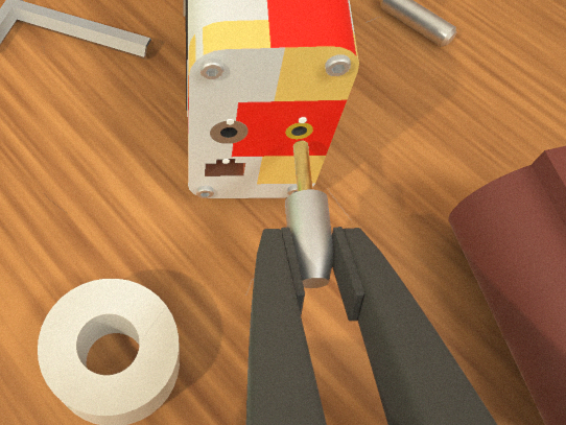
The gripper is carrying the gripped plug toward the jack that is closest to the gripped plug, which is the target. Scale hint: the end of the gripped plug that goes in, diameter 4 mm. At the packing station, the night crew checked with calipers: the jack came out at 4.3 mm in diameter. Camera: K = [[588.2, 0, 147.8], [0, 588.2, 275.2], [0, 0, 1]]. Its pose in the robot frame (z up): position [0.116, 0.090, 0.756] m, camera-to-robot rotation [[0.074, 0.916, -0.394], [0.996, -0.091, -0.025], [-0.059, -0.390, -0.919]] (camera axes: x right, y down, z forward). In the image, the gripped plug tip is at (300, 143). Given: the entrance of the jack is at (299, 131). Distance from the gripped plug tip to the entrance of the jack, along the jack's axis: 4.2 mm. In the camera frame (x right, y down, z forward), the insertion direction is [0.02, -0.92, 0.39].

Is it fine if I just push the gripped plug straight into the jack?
Yes. It's lined up and straight, so guide it straight in.
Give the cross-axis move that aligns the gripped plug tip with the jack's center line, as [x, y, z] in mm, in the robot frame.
[0.0, 0.0, 0.0]
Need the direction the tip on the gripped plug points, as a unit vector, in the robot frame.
[-1.00, 0.09, 0.00]
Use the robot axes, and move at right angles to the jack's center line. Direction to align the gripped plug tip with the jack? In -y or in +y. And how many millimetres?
0.0 mm
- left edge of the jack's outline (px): (291, 132)
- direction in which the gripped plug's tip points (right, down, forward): [0.02, -0.92, 0.39]
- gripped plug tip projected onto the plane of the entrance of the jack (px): (299, 131)
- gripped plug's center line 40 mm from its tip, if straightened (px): (313, 277)
